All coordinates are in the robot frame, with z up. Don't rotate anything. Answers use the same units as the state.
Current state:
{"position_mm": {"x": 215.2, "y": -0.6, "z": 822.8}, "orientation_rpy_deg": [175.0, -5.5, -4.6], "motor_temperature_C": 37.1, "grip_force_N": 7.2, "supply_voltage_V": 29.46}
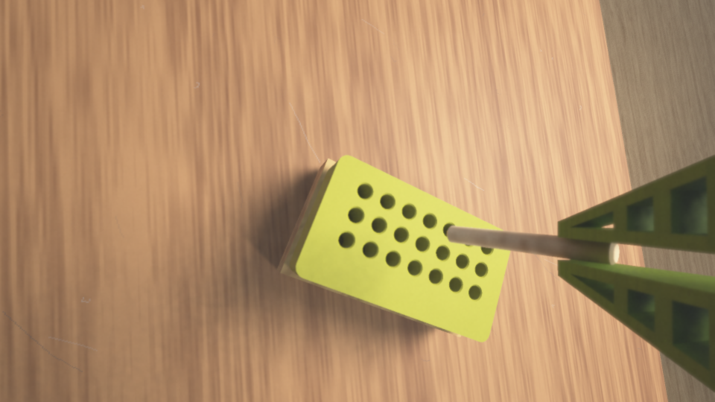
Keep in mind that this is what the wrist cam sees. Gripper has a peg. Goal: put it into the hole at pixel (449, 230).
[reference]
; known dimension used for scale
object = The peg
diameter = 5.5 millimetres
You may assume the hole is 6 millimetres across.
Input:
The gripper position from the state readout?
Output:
{"x": 215.2, "y": -0.6, "z": 822.8}

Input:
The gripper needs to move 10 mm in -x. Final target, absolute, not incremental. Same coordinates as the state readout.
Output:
{"x": 205.2, "y": -0.6, "z": 822.8}
